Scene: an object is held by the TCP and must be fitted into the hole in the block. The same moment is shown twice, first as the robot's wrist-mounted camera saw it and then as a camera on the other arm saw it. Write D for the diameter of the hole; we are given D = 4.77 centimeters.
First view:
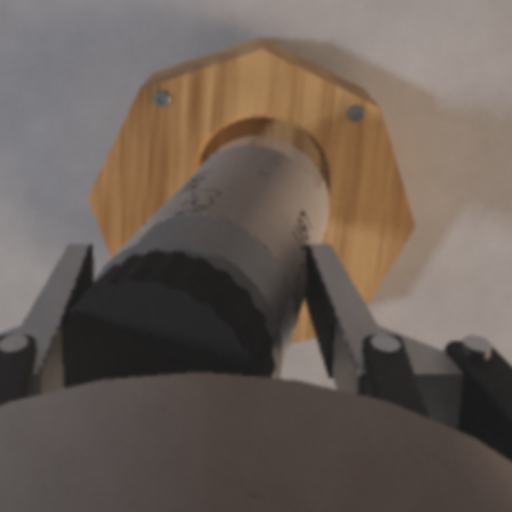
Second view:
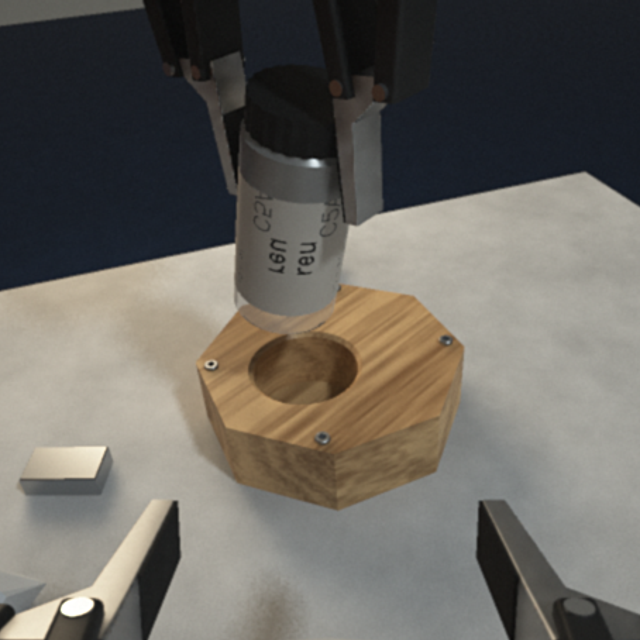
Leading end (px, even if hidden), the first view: [262, 198]
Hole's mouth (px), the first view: [260, 180]
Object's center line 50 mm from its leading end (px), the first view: [217, 274]
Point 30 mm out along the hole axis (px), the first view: [261, 212]
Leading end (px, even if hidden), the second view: [284, 301]
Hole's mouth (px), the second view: [305, 365]
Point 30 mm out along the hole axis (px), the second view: [299, 311]
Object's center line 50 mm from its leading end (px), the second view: [295, 199]
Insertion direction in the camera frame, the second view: [0.05, 0.79, 0.61]
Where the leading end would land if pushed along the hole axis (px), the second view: [292, 375]
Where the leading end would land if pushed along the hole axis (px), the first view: [260, 158]

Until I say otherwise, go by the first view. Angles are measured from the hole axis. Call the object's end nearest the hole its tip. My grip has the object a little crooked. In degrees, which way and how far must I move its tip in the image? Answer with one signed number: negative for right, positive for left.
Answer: 13°

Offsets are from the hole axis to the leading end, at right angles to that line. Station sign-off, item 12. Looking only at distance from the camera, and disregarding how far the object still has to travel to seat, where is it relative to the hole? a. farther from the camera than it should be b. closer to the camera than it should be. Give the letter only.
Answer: b

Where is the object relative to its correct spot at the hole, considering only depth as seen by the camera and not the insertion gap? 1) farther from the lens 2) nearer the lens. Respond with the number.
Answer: 2

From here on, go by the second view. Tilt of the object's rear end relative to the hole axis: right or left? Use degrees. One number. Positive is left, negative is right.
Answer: -9

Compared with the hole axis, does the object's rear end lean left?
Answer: No
